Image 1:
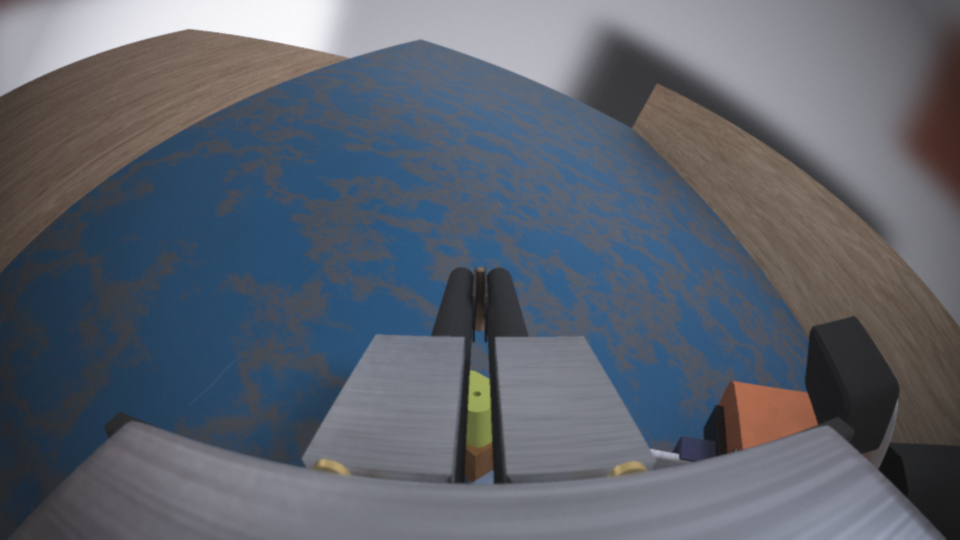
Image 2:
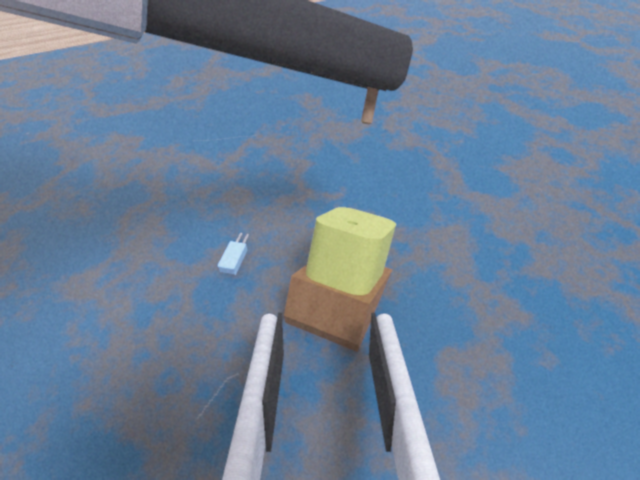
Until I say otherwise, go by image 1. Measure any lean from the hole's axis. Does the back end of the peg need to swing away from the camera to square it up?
Yes
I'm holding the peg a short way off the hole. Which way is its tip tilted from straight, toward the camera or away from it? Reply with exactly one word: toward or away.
away
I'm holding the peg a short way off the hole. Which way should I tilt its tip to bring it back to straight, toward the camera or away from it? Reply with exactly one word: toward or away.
toward
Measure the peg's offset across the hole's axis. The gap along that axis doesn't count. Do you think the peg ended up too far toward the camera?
Yes
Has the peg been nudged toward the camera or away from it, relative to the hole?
Toward it
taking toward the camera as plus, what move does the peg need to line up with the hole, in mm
-4.6 mm
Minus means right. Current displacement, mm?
-1.1 mm
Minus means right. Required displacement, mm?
1.1 mm
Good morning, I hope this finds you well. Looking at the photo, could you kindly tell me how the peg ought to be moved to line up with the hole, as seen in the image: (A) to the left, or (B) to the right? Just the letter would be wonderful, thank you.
A
